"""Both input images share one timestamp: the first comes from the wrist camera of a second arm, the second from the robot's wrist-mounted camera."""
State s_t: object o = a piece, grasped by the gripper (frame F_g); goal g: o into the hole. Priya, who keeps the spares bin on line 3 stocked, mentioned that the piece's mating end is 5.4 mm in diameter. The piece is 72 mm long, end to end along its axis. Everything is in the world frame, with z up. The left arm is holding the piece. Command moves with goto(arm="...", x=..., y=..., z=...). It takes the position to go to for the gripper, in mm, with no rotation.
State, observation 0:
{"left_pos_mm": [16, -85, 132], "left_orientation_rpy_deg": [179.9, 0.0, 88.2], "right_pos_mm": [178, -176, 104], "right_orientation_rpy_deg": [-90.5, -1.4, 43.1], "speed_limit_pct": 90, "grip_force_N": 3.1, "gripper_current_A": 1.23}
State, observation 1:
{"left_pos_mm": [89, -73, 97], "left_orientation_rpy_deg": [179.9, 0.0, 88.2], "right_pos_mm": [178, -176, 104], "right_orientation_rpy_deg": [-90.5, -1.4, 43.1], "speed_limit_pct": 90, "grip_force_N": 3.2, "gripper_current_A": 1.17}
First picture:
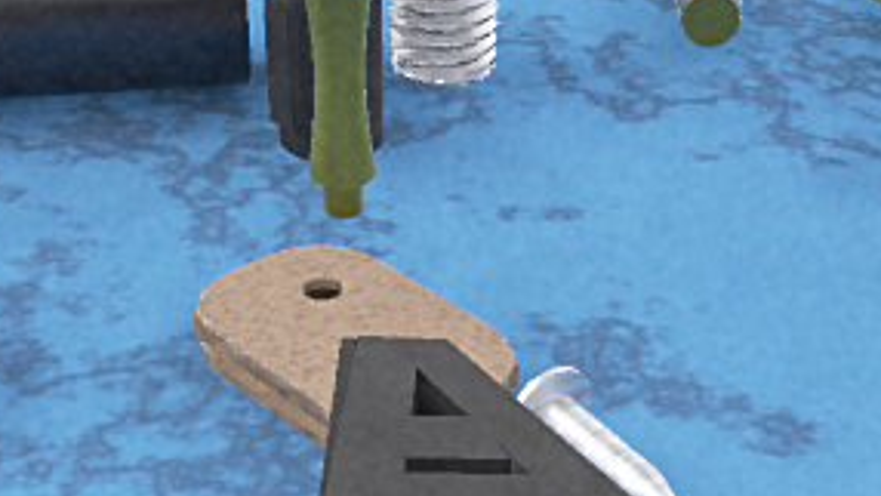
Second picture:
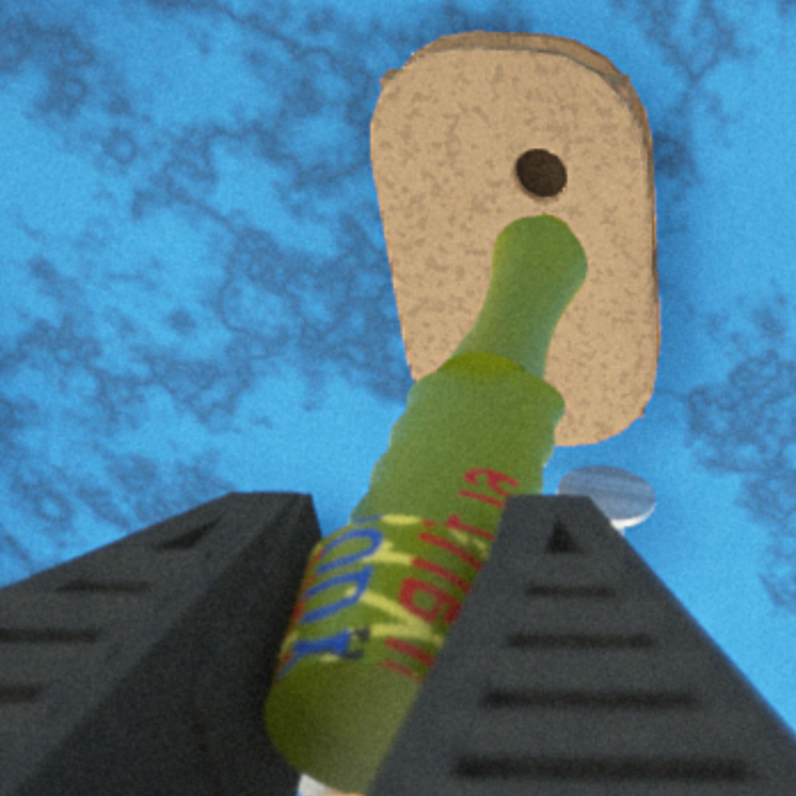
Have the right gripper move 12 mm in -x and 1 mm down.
goto(arm="right", x=166, y=-176, z=103)
